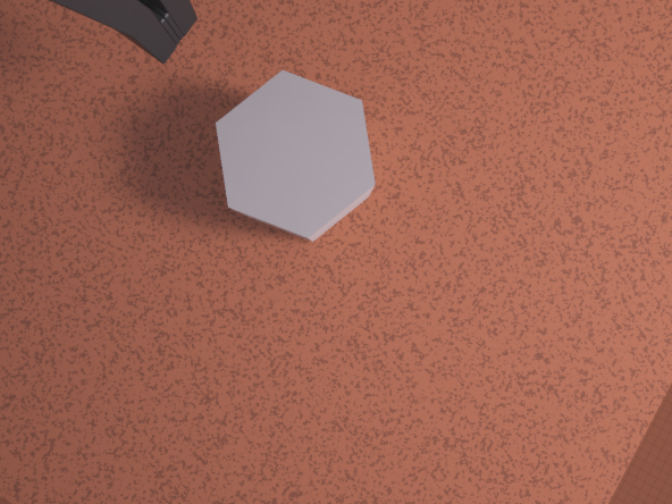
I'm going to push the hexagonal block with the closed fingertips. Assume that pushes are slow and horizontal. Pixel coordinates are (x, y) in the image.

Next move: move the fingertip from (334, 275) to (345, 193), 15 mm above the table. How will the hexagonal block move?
It slides, and turns counterclockwise by about 25° (seen from above).
